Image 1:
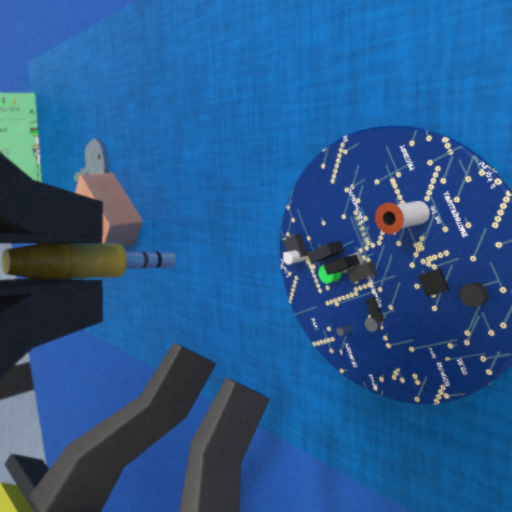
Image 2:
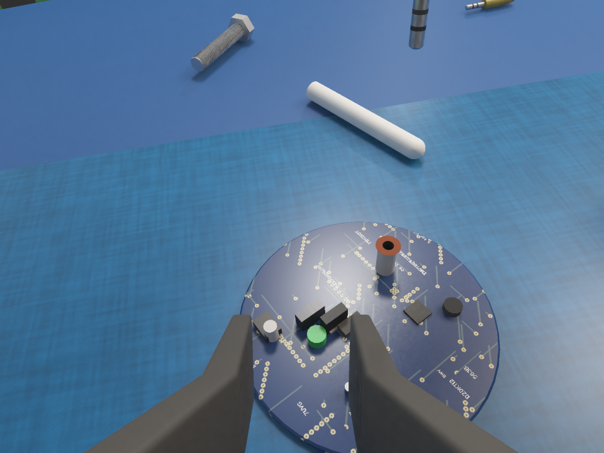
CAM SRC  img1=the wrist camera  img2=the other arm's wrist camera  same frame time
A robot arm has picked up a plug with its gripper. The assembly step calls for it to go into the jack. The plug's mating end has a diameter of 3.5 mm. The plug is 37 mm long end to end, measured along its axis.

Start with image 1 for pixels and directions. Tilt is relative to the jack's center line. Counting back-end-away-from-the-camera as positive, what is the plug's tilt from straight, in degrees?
-4 degrees

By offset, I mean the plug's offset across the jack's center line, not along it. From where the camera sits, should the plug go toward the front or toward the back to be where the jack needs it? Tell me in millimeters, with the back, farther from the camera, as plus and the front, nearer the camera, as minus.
-0.7 mm

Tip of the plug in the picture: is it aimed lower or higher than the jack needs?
lower

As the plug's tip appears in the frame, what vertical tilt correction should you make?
Tip tilted up
